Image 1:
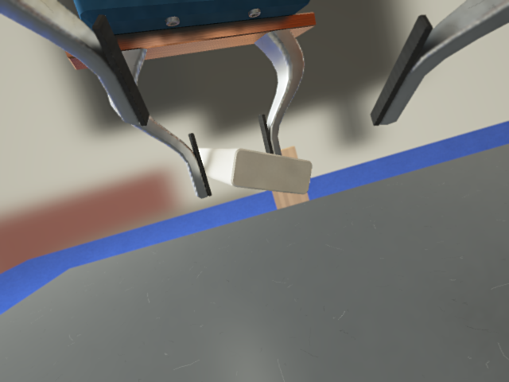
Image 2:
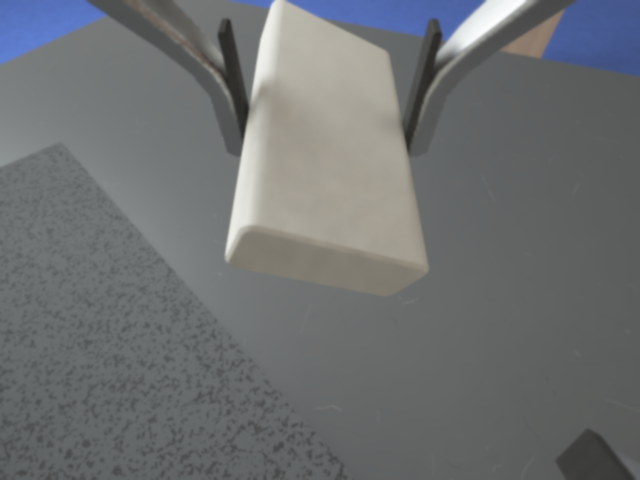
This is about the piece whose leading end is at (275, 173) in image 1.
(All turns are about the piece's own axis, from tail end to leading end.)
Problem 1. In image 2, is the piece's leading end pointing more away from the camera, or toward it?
toward
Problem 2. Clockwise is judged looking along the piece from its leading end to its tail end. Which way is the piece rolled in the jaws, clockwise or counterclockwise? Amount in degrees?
25° clockwise
